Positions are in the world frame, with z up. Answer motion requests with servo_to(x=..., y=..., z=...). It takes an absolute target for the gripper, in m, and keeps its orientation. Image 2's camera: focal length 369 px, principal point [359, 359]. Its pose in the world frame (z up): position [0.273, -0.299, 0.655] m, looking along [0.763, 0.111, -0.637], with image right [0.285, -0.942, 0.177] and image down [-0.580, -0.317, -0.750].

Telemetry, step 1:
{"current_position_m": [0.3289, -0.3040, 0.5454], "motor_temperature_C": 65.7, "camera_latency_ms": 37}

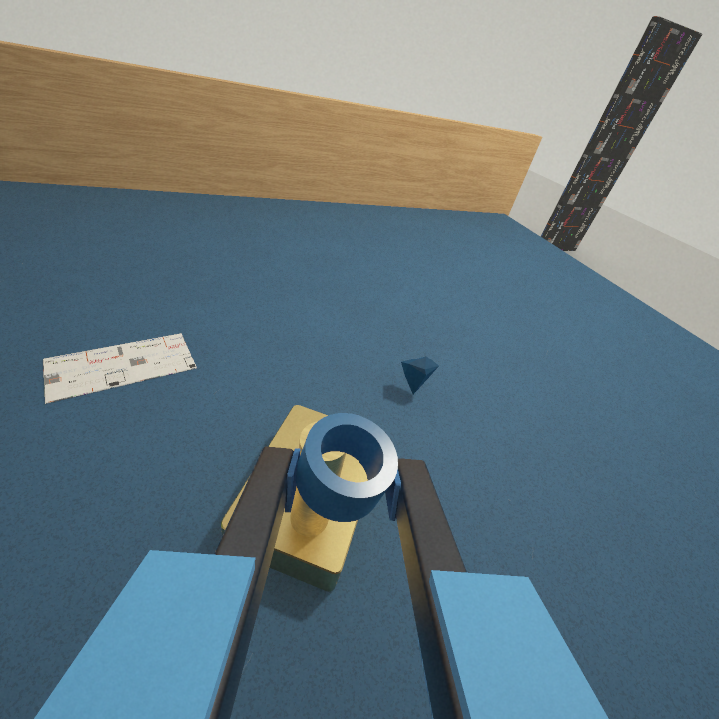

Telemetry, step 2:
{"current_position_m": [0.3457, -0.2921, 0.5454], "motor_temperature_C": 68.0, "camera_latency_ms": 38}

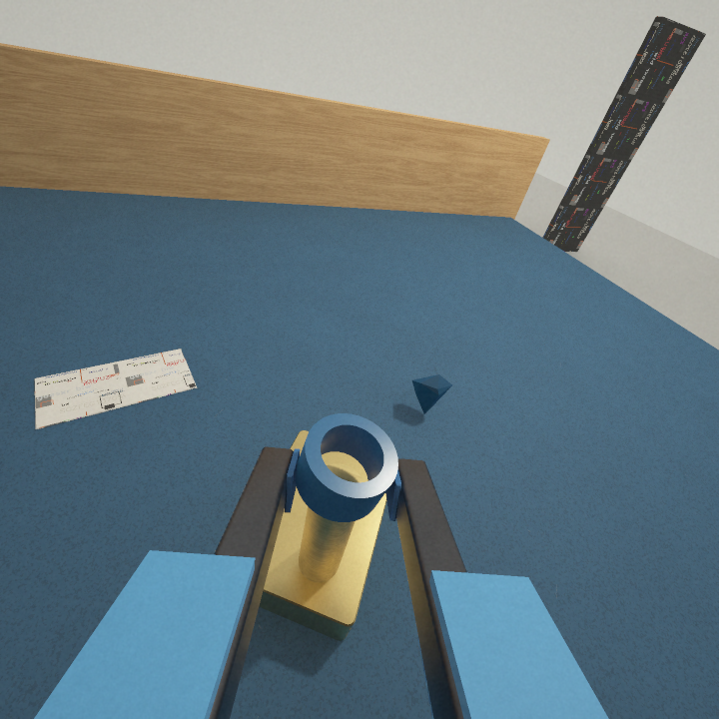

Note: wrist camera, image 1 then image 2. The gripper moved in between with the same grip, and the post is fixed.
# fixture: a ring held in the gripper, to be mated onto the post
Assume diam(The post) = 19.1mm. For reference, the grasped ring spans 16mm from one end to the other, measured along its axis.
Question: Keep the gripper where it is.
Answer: servo_to(x=0.3457, y=-0.2921, z=0.5454)
